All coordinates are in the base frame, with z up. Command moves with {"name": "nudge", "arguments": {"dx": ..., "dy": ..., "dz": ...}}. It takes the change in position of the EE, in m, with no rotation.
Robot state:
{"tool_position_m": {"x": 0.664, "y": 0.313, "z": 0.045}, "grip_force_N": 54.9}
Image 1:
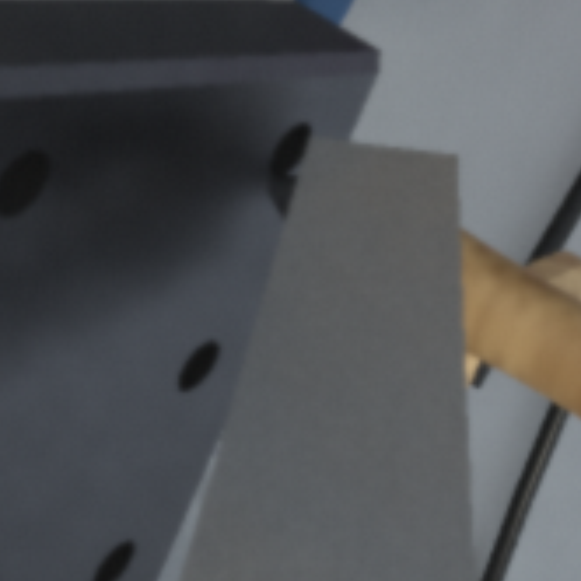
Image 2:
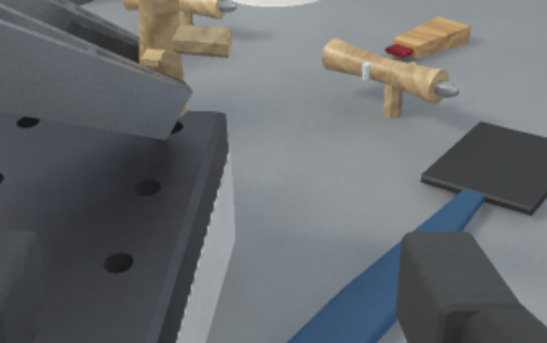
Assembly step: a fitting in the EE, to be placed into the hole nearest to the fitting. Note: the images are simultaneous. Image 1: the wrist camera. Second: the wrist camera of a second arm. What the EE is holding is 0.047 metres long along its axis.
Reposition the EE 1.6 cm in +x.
{"name": "nudge", "arguments": {"dx": 0.016, "dy": 0.000, "dz": 0.000}}
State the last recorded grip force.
54.9 N
